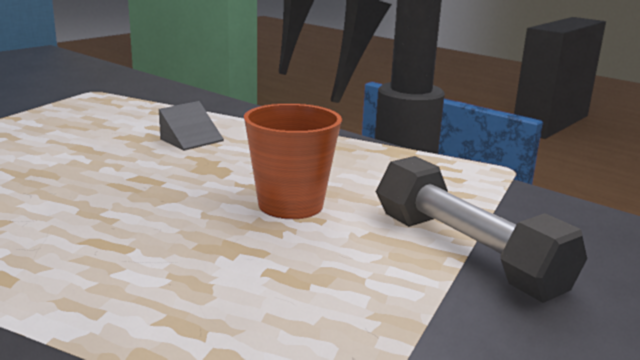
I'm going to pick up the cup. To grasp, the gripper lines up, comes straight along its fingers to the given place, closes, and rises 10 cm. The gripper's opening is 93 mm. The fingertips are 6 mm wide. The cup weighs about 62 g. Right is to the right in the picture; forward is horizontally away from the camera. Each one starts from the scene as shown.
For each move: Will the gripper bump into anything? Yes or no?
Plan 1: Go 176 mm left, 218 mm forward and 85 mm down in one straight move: Yes
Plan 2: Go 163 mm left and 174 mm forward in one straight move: No
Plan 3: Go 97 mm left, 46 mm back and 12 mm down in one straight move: No
